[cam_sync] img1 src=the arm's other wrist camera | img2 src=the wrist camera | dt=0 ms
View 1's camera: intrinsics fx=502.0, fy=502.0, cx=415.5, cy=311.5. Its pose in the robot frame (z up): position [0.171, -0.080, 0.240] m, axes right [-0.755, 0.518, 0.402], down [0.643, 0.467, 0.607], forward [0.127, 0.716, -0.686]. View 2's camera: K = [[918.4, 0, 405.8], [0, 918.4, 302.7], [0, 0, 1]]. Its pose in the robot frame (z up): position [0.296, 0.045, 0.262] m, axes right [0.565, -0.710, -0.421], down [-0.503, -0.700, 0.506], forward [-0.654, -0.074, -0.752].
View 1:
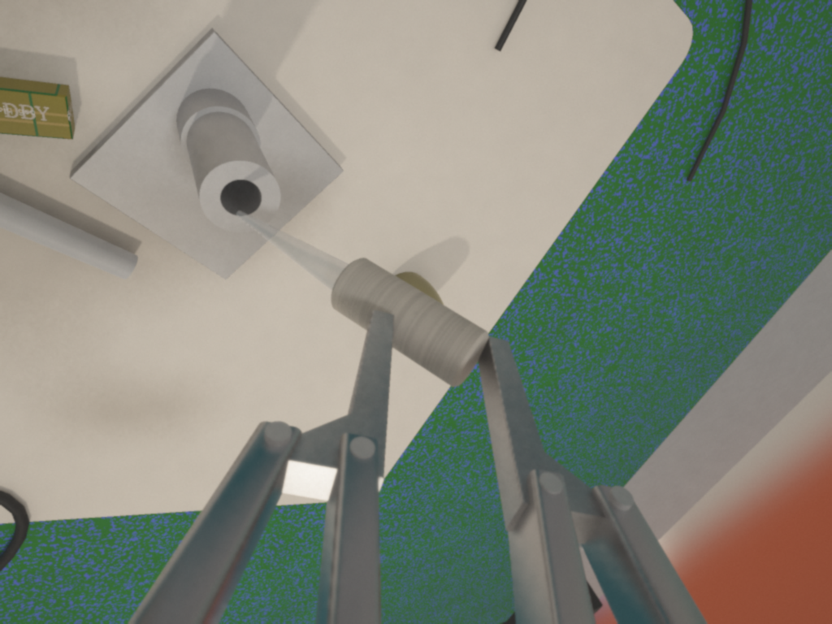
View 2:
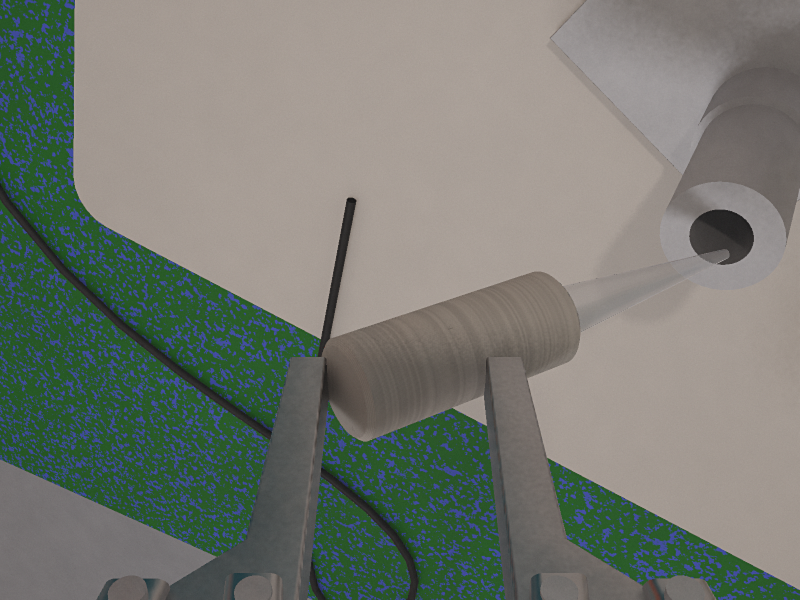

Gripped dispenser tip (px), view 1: [238, 213]
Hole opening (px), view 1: [241, 198]
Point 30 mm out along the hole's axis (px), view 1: [257, 243]
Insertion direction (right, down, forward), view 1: [-0.40, -0.61, 0.69]
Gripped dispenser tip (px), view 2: [725, 253]
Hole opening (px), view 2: [721, 237]
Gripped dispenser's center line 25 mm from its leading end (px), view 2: [636, 285]
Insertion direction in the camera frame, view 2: [0.42, -0.51, 0.75]
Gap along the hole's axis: 9 mm
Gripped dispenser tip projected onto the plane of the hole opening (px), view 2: [732, 234]
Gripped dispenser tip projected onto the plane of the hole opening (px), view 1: [234, 201]
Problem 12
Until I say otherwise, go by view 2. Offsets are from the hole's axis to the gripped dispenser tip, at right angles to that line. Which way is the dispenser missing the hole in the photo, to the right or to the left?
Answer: It's missing it to the right.
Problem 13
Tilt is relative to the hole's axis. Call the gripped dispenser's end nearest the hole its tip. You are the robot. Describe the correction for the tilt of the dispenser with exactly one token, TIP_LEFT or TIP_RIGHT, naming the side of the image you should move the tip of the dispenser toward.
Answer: TIP_LEFT
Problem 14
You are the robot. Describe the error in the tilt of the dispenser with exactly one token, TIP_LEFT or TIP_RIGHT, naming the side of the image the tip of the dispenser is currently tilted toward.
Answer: TIP_RIGHT
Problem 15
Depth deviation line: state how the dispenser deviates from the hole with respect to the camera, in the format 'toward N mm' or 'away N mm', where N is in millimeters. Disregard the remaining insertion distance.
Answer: toward 1 mm
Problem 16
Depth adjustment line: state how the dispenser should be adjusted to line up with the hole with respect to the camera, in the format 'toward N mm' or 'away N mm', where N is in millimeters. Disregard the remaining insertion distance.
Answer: away 1 mm
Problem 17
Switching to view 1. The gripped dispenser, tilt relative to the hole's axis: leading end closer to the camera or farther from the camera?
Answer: Closer
